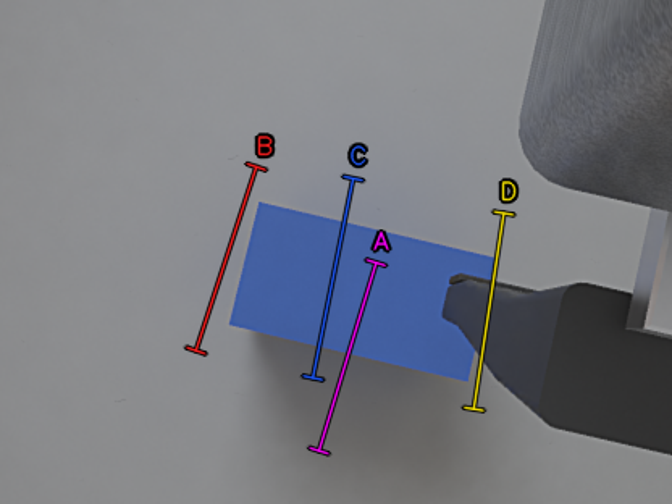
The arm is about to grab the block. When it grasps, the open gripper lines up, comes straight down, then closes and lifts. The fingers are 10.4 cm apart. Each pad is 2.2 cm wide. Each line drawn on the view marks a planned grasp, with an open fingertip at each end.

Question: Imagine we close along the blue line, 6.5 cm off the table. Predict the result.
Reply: It's held firmly, and lifts cleanly.
